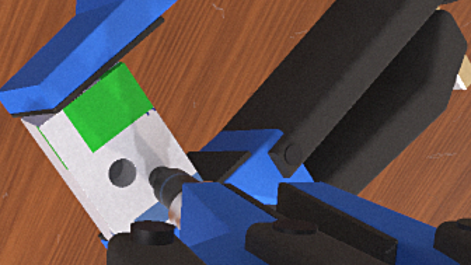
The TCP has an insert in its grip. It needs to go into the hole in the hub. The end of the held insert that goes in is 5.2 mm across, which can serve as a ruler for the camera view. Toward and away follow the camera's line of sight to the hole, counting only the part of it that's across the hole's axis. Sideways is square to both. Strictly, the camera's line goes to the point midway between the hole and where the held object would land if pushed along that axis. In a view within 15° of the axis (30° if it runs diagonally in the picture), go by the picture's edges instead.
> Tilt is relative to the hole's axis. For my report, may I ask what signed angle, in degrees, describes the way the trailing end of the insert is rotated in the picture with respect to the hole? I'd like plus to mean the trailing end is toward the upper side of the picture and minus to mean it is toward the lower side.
-4.5°

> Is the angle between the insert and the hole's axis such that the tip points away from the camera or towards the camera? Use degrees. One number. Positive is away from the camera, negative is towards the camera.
5.2

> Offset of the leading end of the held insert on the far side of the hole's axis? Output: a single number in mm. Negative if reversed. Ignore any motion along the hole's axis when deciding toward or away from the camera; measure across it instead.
7
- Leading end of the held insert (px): (161, 178)
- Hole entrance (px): (122, 173)
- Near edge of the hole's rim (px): (110, 167)
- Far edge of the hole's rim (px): (135, 178)
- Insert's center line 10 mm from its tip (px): (175, 189)
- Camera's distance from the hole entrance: 18.3 cm
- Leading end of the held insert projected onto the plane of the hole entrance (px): (158, 177)
